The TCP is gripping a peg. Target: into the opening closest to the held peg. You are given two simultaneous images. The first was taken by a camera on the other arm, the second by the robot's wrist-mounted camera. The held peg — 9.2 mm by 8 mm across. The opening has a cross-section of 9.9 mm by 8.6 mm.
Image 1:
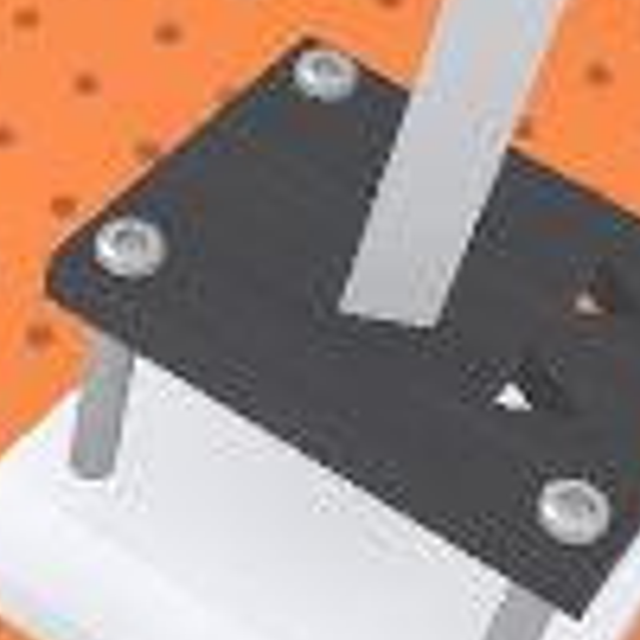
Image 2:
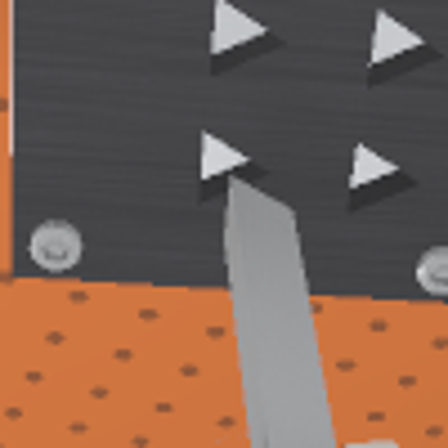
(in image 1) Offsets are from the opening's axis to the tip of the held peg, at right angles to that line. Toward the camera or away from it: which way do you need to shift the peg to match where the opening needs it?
Away
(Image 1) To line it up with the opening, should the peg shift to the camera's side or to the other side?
the other side
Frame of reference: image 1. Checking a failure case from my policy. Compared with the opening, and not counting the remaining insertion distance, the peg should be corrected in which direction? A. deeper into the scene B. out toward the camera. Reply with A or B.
A
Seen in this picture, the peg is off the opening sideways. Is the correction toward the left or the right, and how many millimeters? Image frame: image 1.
Toward the left, 2.0 mm
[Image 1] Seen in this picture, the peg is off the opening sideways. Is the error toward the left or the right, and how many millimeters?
Toward the right, 2.0 mm
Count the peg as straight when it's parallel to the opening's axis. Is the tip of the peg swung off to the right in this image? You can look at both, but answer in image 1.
No.
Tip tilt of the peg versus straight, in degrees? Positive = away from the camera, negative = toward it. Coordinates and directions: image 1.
+4°
